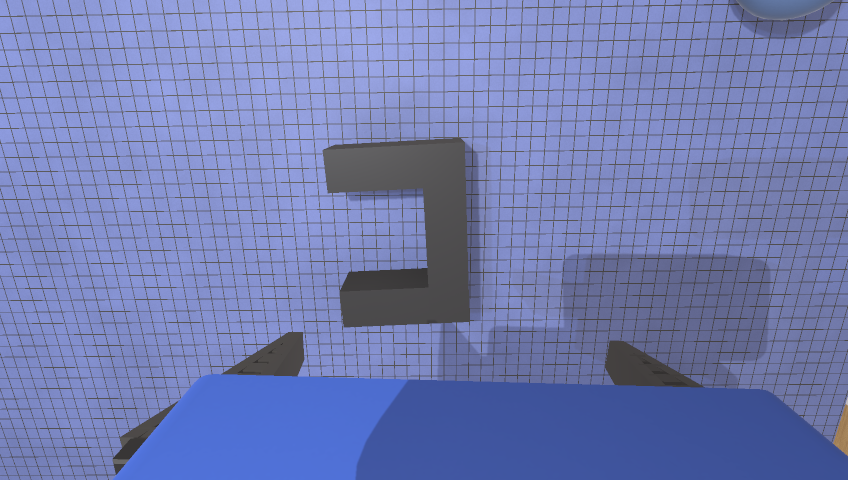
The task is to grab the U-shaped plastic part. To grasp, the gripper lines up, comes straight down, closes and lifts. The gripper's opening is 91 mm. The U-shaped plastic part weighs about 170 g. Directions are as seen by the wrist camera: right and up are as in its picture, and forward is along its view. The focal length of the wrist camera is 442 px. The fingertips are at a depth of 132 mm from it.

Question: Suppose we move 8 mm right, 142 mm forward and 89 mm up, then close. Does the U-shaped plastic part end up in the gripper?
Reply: No

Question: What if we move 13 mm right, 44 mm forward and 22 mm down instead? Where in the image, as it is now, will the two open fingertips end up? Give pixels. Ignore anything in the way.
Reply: [365, 374] and [593, 381]

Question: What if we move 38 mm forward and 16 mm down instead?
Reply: [330, 362] and [566, 369]

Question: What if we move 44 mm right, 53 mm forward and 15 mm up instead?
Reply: [443, 279] and [660, 285]

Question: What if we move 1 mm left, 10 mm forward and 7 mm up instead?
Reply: [308, 315] and [591, 323]
